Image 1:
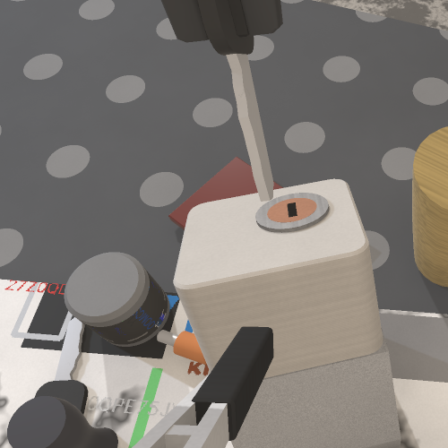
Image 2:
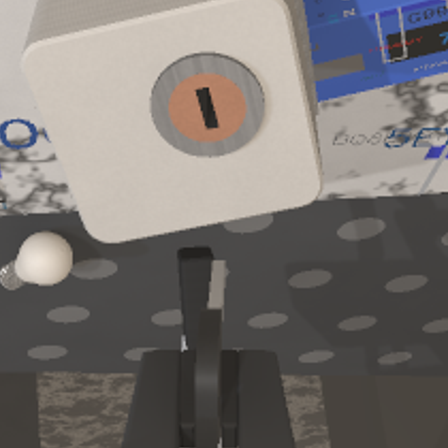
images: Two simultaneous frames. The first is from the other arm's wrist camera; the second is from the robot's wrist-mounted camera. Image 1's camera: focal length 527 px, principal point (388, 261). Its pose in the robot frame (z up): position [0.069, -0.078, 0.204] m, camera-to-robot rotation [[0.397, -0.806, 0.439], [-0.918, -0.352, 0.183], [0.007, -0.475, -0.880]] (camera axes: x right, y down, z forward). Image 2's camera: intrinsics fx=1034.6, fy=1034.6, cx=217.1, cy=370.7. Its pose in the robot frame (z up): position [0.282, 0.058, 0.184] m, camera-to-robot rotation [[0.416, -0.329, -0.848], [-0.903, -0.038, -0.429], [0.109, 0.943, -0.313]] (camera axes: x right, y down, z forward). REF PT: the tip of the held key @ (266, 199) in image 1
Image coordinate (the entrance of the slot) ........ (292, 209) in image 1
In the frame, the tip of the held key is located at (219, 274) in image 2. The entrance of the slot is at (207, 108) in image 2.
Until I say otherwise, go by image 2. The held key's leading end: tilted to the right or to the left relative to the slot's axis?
Right
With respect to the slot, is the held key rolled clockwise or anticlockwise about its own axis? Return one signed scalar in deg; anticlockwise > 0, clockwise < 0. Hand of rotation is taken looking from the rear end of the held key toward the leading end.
-14
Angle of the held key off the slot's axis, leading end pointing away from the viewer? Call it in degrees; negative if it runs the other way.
15
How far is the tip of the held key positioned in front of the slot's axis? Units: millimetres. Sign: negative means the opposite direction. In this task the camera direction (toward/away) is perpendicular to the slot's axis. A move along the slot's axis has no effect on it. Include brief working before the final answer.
Image 2: leading end at (219, 274), slot at (207, 108)
Image 1: leading end at (266, 199), slot at (292, 209)
Let g be the gap along the axis, d the offset away from image 2's camera, and s the offset to the right in image 2
s ≈ 2.4 mm
In image 2 it looks 30.4 mm out along the axis: 0.5 g + 0.86 d - 0.01 s = 30.4
In image 1 it looks 3.4 mm out along the axis: 0.89 g - 0.43 d - 0.13 s = 3.4
Solving: g = 16.6 mm, d = 25.7 mm
Answer: -25.7
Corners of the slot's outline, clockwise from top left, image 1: (286, 203), (295, 202), (297, 215), (288, 217)
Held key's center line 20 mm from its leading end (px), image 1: (247, 109)
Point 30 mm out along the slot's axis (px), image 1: (267, 105)
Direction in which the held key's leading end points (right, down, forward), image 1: [0.13, 0.93, 0.33]
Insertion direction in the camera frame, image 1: [0.10, 0.82, 0.56]
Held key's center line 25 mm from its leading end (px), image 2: (213, 335)
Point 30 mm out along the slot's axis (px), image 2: (205, 204)
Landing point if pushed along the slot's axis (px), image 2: (219, 221)
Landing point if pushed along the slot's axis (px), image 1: (282, 259)
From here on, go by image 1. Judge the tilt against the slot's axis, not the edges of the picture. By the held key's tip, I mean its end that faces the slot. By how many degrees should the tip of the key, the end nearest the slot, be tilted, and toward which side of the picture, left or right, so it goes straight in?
2° to the right
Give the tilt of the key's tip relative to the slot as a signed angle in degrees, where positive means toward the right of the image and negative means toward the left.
-2°
